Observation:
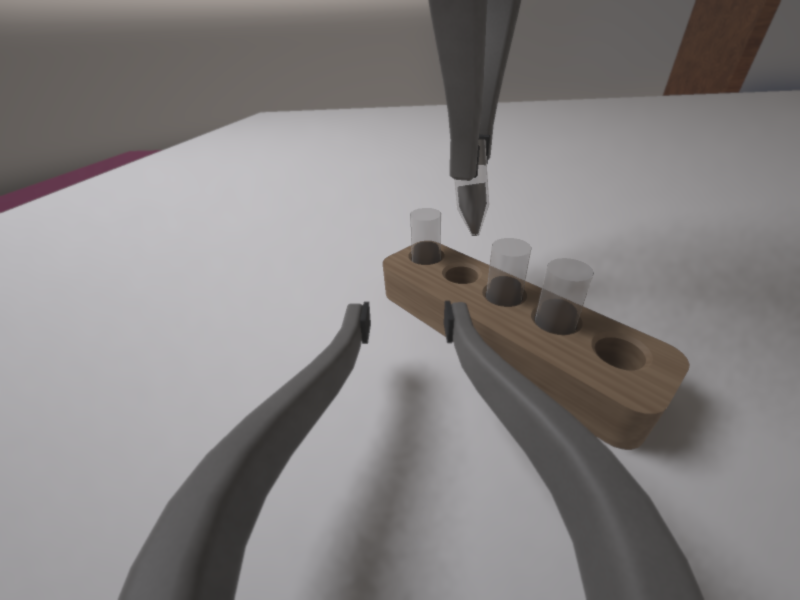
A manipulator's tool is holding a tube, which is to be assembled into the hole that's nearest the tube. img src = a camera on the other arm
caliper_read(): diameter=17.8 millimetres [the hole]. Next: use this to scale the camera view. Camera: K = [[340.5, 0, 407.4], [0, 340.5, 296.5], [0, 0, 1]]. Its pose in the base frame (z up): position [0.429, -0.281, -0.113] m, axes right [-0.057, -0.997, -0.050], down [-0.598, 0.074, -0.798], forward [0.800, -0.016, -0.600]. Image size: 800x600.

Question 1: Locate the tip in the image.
[475, 235]
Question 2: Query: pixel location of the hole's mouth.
[461, 272]
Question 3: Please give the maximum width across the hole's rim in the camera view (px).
34 px
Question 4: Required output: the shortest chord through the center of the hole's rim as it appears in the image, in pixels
18 px
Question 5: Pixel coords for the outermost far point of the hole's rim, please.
[462, 264]
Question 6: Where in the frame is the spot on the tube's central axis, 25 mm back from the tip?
[471, 187]
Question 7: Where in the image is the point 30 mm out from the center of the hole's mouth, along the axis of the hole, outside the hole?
[464, 220]
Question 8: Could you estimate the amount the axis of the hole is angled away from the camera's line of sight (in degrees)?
57 degrees
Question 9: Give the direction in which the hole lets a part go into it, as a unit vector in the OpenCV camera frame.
[0.05, 0.80, 0.60]
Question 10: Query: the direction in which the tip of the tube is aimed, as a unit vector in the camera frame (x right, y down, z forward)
[0.14, 0.94, 0.31]
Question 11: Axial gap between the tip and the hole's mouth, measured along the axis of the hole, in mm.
14.4 mm
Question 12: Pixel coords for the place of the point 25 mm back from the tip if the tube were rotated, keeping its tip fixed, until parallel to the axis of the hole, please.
[478, 189]
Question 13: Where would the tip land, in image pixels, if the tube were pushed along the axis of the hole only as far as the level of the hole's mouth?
[473, 258]
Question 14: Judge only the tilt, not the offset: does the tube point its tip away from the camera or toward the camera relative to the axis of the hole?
toward
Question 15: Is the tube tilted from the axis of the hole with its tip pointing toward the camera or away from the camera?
toward
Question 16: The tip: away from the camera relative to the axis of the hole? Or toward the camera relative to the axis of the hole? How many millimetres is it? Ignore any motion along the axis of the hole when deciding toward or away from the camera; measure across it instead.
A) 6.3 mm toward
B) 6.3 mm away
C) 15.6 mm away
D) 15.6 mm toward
C
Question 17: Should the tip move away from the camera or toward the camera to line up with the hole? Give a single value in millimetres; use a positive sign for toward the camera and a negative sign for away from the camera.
15.6
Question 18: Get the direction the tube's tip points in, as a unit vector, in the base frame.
[-0.32, -0.08, -0.94]
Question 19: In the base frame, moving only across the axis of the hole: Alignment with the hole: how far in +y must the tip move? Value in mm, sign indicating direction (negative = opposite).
9.2
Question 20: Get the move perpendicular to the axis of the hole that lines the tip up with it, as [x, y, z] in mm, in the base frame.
[-13.8, 9.2, 0.0]
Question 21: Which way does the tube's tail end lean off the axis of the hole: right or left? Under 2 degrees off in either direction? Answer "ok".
left
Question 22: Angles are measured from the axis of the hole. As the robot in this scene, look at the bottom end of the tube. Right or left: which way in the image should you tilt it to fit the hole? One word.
left
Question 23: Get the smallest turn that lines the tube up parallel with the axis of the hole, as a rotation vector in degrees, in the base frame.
[4, -19, 0]
